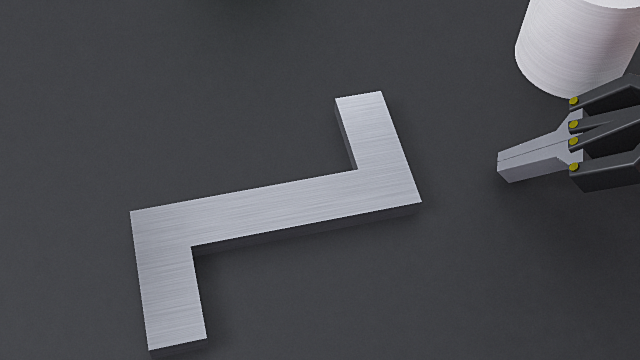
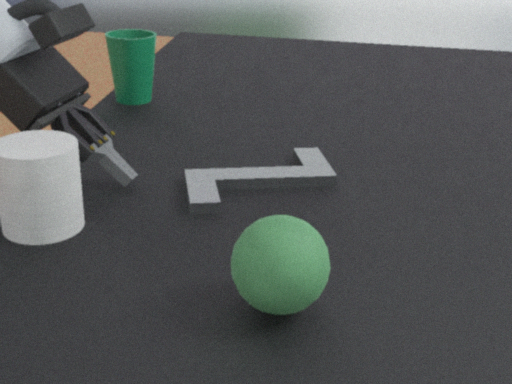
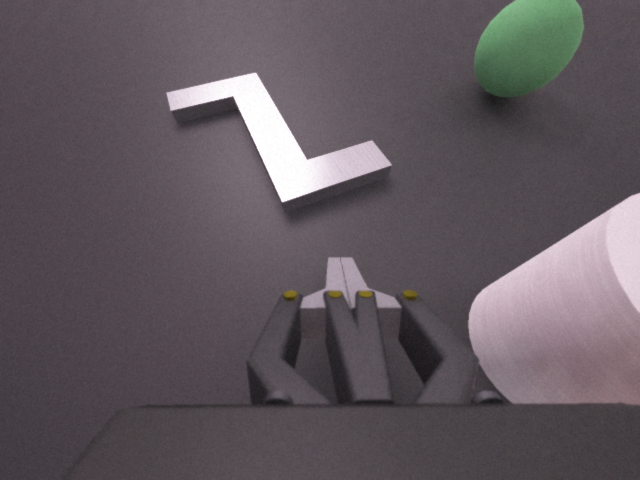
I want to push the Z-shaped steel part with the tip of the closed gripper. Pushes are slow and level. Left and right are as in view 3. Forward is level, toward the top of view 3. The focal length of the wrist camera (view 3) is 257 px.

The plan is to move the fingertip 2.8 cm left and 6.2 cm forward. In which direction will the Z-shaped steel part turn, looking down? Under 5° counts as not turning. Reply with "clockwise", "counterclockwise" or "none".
none

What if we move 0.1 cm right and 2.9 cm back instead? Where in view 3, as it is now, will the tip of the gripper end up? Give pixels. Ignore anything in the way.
(344, 326)

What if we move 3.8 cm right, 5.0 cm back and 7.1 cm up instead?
(601, 363)

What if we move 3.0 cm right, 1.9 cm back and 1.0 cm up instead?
(411, 299)
